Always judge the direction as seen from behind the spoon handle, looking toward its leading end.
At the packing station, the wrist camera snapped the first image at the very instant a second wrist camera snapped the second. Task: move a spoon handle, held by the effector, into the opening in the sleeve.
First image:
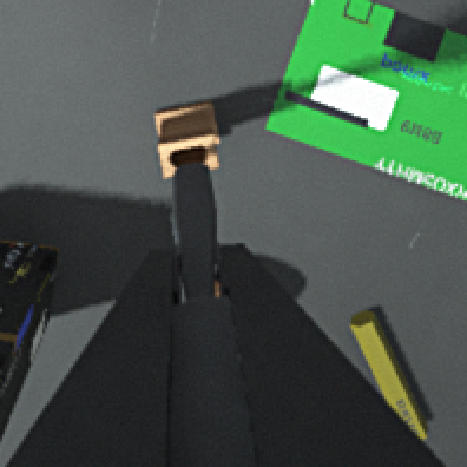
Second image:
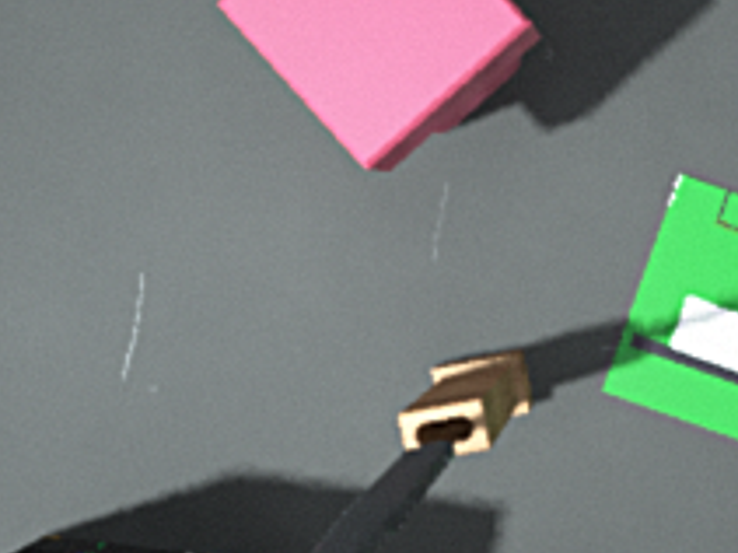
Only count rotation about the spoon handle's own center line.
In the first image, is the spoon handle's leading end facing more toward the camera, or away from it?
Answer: Away
